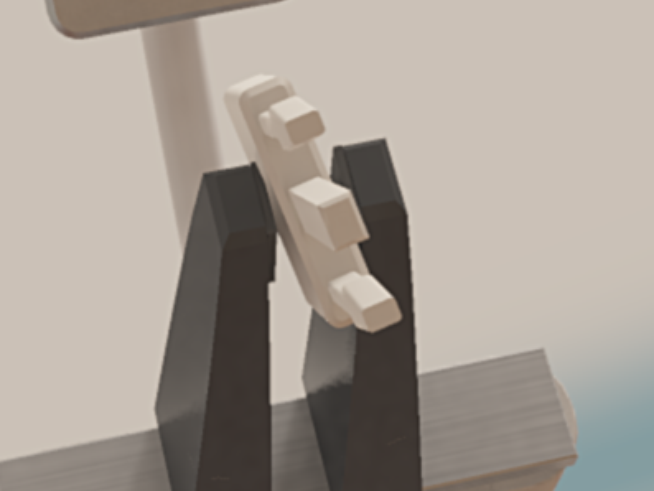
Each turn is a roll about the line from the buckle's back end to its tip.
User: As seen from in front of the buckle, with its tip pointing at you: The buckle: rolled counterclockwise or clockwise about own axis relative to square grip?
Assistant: counterclockwise
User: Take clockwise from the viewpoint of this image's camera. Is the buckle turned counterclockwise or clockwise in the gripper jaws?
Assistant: counterclockwise
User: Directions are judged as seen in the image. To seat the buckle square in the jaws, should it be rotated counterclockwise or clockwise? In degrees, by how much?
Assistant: 12.0° clockwise
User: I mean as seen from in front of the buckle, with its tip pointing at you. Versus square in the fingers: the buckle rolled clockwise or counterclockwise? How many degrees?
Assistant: 12.0° counterclockwise
